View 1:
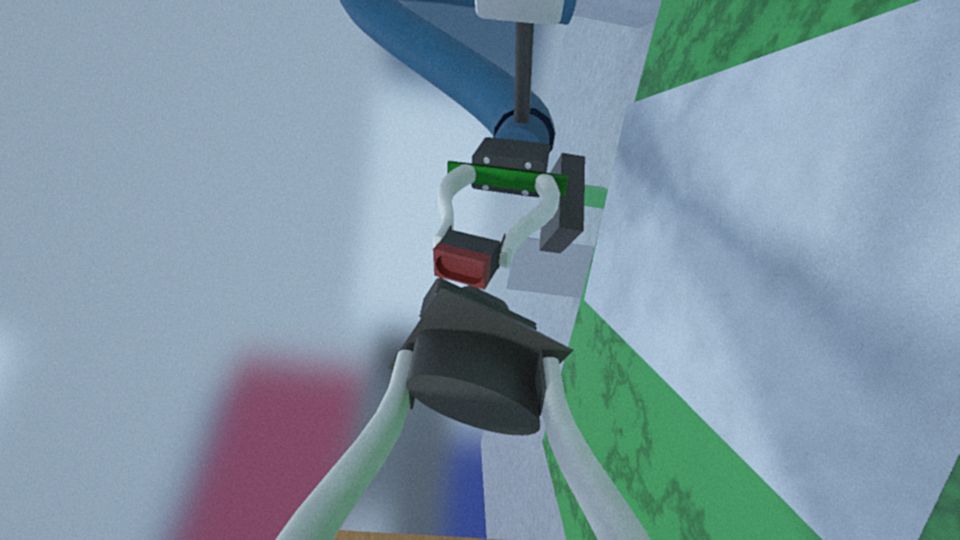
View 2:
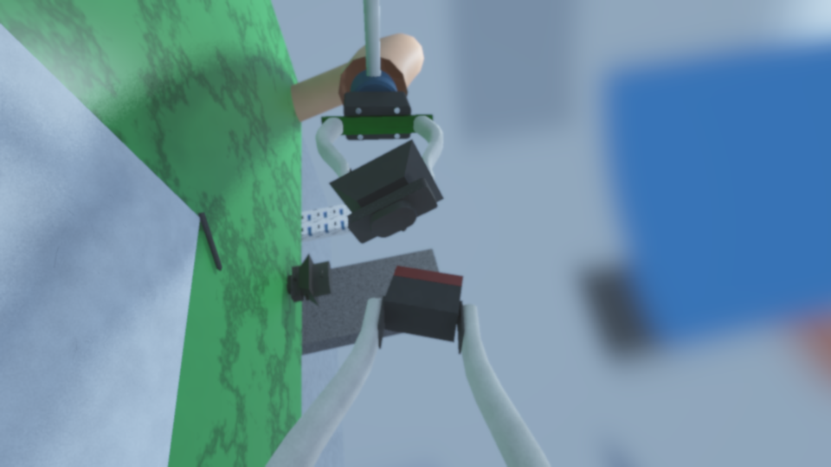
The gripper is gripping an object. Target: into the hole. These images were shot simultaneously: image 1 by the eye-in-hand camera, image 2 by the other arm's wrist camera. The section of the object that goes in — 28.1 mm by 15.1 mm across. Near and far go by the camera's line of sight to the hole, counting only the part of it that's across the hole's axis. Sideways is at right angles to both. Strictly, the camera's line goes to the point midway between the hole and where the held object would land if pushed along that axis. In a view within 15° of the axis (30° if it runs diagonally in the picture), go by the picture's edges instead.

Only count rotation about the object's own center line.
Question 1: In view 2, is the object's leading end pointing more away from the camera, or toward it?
Toward

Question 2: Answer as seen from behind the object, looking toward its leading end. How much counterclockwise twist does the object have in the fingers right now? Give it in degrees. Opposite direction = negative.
-28

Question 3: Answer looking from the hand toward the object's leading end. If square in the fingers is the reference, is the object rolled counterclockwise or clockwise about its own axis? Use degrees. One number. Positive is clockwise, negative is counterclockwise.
28

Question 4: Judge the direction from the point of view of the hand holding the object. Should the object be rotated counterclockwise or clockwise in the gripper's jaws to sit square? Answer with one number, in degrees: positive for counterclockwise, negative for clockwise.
28
